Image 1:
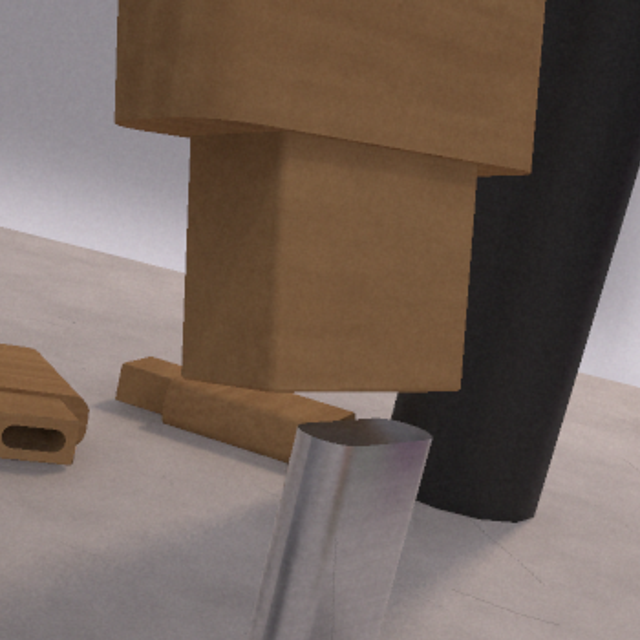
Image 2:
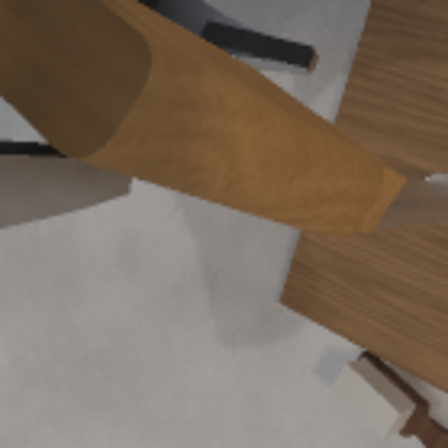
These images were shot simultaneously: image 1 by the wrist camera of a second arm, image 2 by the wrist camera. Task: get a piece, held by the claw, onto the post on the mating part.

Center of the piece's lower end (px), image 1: (325,385)
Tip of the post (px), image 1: (367,431)
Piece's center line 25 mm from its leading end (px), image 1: (343,80)
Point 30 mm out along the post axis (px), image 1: (462,65)
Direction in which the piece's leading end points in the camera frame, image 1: [-0.07, 0.98, 0.19]
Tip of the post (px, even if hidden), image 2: (345,202)
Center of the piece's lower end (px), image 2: (346,175)
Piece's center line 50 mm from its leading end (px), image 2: (152,86)
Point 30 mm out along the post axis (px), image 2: (232,203)
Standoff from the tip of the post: 2.3 mm
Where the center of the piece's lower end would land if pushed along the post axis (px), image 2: (353,175)
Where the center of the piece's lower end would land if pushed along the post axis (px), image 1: (318,411)

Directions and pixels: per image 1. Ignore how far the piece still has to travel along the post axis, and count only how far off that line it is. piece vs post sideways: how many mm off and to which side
4.5 mm, left

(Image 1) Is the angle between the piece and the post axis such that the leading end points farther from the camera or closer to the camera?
Closer

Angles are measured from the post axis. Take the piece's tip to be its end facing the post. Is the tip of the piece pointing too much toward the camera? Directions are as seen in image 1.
Yes

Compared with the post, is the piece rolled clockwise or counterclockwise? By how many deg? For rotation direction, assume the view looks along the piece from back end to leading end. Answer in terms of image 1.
Clockwise, 12°

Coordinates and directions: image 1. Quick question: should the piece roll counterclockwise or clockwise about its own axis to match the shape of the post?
Counterclockwise

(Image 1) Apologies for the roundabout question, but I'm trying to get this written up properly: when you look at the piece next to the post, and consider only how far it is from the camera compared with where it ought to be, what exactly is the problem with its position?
It's too far from the camera

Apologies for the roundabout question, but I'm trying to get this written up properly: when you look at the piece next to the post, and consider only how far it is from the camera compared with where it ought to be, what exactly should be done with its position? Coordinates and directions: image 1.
Move it closer to the camera

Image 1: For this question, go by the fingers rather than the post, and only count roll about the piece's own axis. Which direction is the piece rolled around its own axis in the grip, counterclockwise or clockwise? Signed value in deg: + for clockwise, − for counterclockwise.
32

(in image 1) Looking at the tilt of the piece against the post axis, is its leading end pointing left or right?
Right

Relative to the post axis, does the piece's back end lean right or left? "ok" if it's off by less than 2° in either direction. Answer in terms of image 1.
Left

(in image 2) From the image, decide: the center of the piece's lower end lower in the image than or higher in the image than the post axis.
Higher

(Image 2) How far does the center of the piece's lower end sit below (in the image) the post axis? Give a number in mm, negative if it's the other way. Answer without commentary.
-5.0

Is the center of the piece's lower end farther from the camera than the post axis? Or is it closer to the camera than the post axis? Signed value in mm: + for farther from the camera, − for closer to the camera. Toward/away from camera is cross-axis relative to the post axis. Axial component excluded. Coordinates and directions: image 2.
-1.8

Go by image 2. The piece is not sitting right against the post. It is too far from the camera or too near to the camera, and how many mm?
Too near to the camera, by 1.8 mm.
